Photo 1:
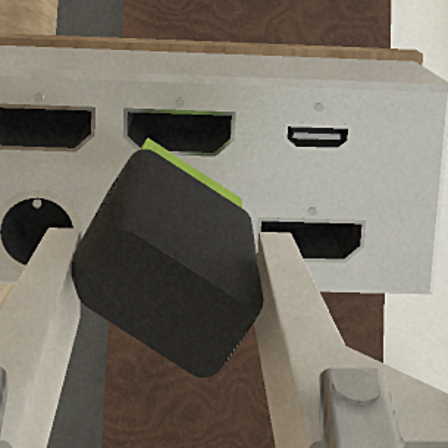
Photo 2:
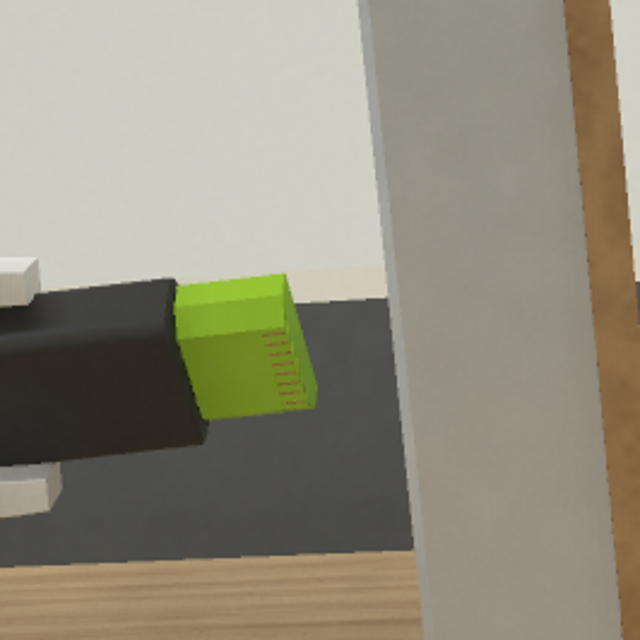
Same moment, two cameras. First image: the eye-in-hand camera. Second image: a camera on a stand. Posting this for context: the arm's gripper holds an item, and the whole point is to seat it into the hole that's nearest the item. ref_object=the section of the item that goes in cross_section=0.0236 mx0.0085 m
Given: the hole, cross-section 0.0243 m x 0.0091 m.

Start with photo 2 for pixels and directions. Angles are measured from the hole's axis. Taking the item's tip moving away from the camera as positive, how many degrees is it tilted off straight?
-6°
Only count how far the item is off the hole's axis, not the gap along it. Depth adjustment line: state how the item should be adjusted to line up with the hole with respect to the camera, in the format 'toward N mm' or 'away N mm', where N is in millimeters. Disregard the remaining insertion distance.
away 6 mm
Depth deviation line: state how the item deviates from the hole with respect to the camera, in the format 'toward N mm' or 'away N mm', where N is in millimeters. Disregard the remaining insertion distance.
toward 6 mm
